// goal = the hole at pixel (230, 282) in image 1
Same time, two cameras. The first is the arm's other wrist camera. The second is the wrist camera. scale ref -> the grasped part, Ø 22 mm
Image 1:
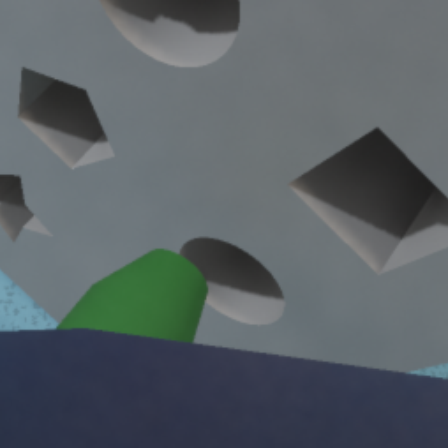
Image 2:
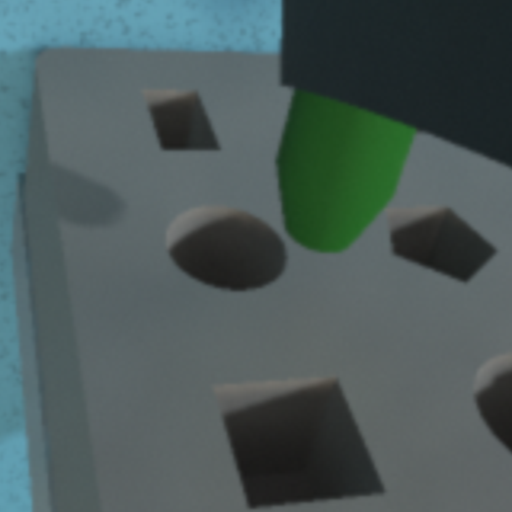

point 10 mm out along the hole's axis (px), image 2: (235, 207)
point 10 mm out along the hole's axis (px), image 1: (204, 316)

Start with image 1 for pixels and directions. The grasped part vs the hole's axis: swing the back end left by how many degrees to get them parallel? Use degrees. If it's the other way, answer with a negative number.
0

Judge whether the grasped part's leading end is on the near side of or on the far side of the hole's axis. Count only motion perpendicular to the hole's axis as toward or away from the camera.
near side
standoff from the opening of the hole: 14.9 mm
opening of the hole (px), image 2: (226, 246)
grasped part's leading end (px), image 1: (176, 275)
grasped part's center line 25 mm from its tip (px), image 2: (351, 118)
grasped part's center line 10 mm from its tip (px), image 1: (147, 313)
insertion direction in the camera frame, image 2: [-0.16, 0.85, 0.50]
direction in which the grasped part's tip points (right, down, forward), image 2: [-0.16, 0.85, 0.50]
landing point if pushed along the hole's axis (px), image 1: (218, 223)
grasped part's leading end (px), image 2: (318, 228)
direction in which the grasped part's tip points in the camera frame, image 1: [0.59, -0.71, 0.39]
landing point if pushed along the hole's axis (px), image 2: (301, 286)
